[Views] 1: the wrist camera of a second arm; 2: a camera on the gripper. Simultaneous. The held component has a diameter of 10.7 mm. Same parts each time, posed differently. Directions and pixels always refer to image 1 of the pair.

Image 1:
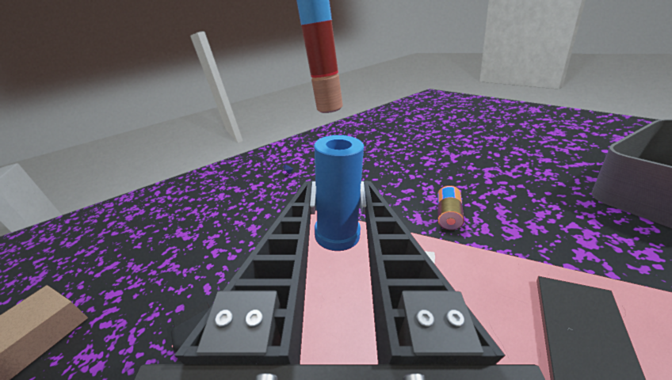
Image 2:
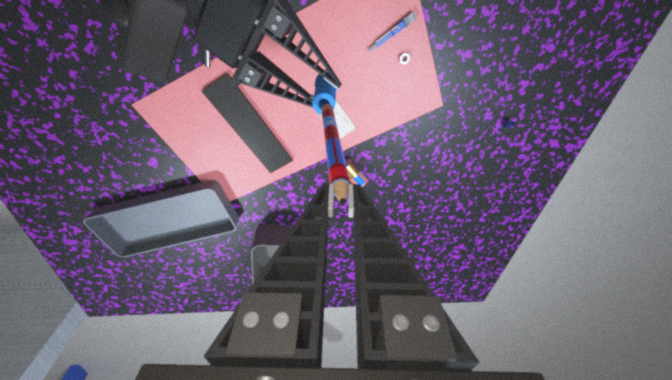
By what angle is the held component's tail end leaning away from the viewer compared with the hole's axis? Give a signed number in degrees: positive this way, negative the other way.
1

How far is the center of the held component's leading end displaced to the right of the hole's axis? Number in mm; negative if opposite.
-3.8

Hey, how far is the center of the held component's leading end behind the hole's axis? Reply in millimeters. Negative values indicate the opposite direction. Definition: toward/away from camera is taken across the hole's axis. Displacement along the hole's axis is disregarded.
1.8

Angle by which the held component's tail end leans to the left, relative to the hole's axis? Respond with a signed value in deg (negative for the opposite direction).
9

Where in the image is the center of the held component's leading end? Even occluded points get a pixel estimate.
(330, 109)

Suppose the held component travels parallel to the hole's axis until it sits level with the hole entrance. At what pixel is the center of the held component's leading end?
(330, 142)

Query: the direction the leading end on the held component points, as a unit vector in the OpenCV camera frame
[0.15, 0.84, 0.53]

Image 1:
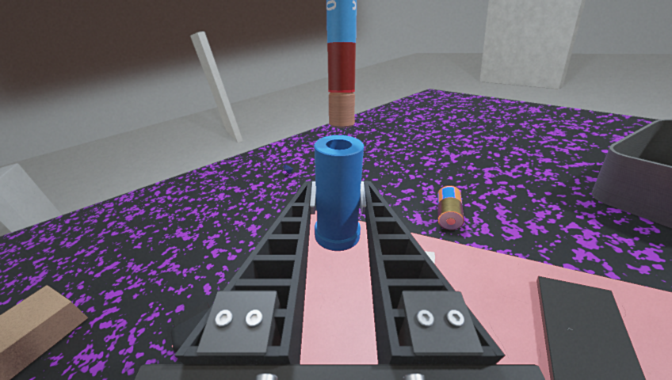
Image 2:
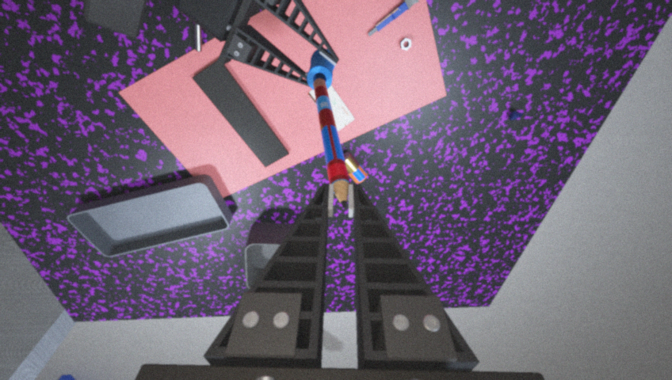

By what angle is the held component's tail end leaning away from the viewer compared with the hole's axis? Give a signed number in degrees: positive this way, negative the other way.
10

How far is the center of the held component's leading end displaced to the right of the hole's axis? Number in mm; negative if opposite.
0.9

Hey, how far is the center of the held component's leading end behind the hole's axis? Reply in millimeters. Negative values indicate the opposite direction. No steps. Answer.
1.1

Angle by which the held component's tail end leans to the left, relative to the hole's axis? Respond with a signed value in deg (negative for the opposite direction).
1

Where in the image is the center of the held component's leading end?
(341, 126)

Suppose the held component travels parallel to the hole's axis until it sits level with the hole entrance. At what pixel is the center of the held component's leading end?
(341, 143)

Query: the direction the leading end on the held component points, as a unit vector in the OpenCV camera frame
[0.01, 0.92, 0.39]
